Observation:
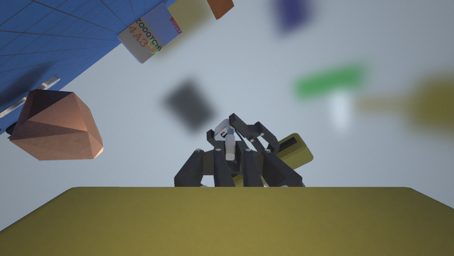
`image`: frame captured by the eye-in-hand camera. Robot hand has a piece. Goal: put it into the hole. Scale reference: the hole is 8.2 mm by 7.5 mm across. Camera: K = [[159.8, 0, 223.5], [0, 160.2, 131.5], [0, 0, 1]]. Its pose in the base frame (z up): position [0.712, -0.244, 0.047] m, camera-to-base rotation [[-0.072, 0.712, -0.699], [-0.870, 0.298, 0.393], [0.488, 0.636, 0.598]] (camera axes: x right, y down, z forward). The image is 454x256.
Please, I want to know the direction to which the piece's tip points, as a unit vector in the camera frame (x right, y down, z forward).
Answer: [0.04, -0.61, 0.79]
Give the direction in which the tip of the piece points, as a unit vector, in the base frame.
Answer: [-0.99, 0.09, 0.11]
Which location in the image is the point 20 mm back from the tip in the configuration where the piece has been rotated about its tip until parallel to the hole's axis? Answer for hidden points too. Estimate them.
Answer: (231, 142)
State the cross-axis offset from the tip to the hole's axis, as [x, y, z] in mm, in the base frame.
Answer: [2.1, 9.9, 3.4]
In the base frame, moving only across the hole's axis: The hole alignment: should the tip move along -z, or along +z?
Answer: +z
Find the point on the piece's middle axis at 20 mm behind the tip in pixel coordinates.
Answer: (230, 142)
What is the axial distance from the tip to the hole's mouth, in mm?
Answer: 5.0
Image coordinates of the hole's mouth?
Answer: (224, 134)
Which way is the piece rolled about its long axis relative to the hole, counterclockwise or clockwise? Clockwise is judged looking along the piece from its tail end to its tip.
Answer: counterclockwise
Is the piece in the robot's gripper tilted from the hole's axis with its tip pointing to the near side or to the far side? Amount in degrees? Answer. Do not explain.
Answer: 3° to the near side
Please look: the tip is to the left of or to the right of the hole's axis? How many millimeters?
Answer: 7.5 mm right
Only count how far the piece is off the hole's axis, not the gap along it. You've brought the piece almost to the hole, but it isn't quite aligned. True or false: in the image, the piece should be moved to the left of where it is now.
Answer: True
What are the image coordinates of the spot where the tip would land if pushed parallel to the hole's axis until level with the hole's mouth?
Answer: (230, 129)
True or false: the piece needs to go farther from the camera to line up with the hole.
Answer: True
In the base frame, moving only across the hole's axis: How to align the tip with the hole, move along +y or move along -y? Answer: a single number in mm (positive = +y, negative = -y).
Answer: +9.9
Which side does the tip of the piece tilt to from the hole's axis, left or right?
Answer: right
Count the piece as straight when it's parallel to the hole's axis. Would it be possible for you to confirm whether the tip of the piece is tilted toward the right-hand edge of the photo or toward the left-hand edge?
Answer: It is tilted toward the right-hand edge.
